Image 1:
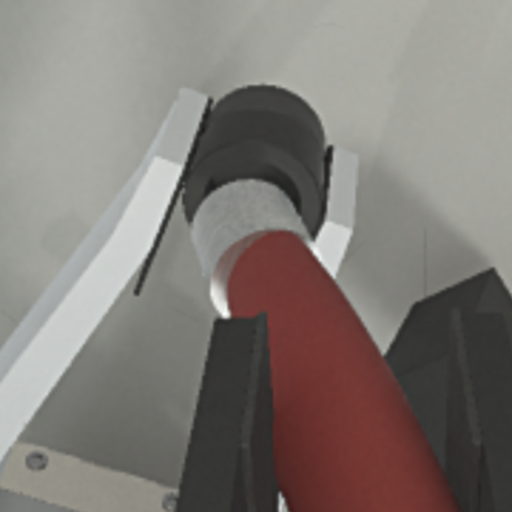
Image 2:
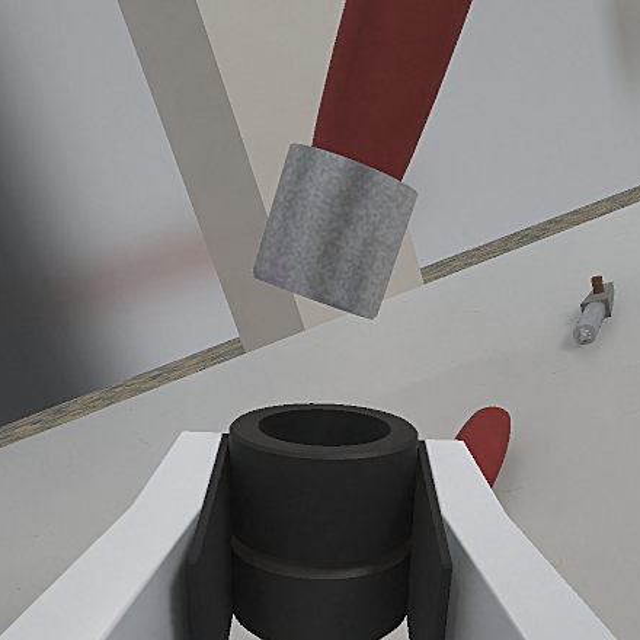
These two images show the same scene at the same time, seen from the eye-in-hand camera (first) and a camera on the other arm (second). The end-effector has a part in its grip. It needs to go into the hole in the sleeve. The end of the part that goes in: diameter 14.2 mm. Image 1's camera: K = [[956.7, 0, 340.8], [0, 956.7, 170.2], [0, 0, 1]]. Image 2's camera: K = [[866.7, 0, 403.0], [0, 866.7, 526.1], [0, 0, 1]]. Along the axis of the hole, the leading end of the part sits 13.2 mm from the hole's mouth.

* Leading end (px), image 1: (243, 224)
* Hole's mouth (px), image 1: (252, 204)
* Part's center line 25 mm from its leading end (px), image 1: (291, 332)
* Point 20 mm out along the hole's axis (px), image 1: (238, 278)
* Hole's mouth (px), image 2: (324, 426)
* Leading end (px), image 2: (314, 298)
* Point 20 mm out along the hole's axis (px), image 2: (329, 236)
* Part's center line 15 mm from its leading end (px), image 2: (358, 158)
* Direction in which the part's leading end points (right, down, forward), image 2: [-0.33, 0.91, 0.23]
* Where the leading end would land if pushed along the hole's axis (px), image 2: (312, 416)
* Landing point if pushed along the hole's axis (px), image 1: (251, 180)
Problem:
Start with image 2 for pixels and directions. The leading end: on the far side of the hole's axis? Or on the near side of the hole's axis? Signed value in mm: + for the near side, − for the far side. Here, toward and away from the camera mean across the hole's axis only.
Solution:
-3.9
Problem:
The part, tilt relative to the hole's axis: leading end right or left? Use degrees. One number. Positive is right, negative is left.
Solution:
-16.9
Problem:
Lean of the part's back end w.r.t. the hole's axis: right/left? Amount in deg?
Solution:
16.9° right
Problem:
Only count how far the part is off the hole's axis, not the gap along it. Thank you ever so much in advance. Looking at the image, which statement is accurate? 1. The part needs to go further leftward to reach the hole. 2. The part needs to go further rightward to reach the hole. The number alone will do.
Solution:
2
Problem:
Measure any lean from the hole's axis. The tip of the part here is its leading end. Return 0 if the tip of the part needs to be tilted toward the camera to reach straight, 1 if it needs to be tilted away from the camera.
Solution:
1
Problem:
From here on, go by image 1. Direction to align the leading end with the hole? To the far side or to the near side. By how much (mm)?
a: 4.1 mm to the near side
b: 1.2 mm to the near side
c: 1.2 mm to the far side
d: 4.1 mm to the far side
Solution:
d
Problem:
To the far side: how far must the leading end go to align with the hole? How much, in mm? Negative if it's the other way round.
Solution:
4.1
